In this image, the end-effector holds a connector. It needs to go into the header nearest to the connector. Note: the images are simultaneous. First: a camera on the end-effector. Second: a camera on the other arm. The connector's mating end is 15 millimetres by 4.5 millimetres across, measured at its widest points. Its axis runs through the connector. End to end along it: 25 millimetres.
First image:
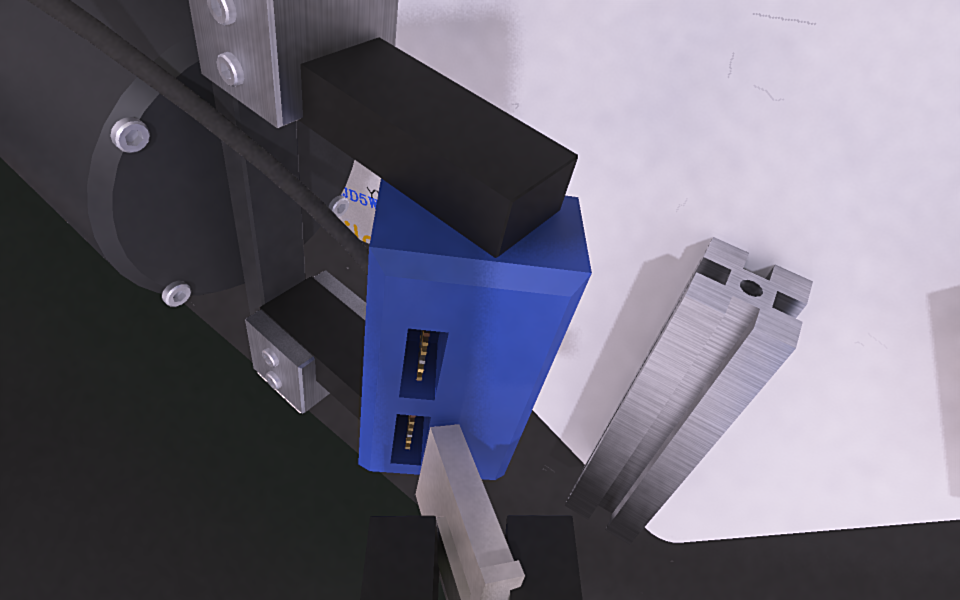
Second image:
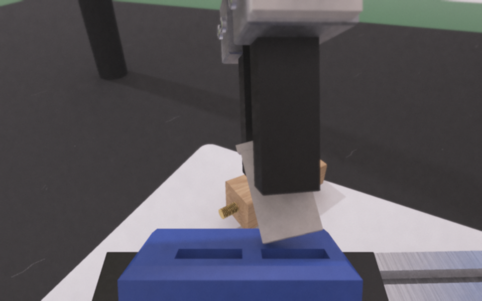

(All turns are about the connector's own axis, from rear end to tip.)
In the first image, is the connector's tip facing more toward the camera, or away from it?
away
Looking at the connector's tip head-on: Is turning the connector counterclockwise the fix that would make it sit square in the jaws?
no
